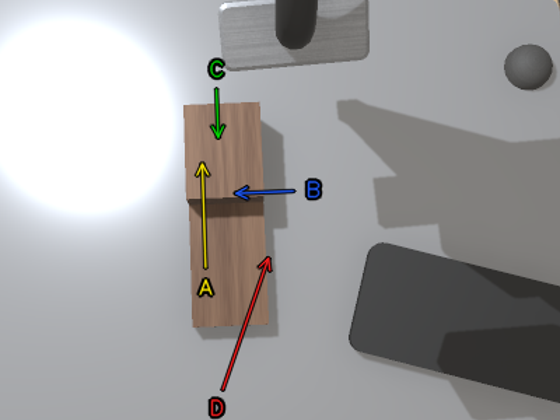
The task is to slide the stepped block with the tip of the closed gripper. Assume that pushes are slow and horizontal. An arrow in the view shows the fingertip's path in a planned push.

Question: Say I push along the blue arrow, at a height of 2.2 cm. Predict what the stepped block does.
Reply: It slides along with almost no turn.
